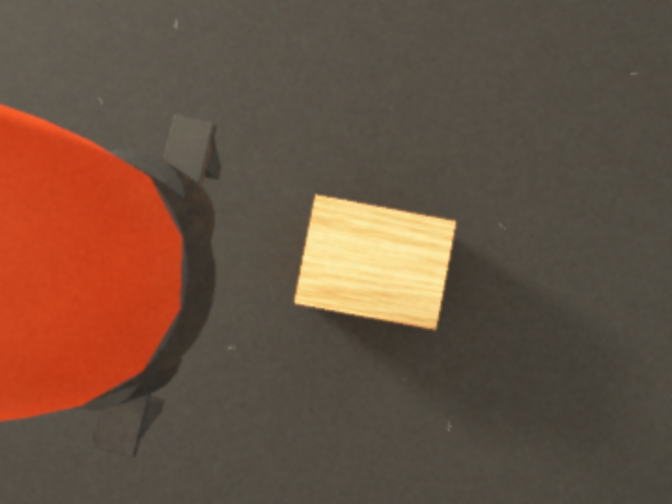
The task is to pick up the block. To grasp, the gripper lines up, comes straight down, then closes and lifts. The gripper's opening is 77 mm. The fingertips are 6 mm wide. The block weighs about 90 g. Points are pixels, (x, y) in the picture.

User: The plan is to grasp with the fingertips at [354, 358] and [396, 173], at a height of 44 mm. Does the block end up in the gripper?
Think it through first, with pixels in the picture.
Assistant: Way in: clear.
The fingers overlap it by 20 mm from their tips.
Width at the pads: 42 mm
Once gripped, the pads press on it head-on.
Weight: about 90 g
Center of mass: [375, 265], 1 mm horizontally from the middle of where it's gripped
The pads can hold that.
Answer: Yes
